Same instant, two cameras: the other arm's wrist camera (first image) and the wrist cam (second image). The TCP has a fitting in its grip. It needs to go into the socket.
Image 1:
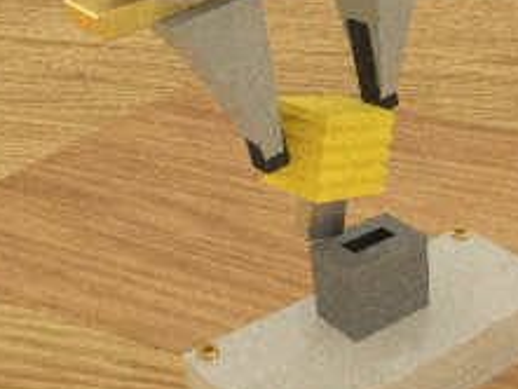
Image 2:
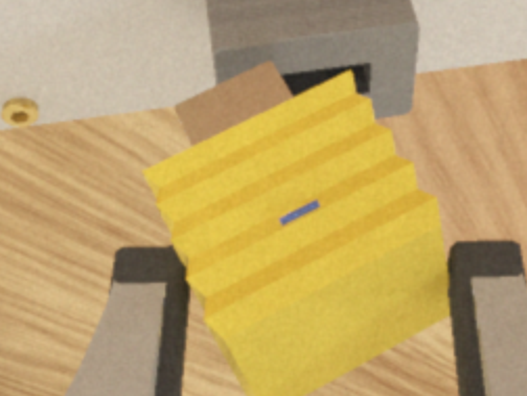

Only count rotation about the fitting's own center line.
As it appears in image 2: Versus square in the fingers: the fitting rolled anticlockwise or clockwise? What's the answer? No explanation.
Anticlockwise
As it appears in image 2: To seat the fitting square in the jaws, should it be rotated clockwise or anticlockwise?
Clockwise
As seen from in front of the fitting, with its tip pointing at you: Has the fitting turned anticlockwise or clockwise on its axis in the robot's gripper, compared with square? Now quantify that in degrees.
10 degrees clockwise
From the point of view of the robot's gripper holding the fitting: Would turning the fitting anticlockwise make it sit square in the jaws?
No
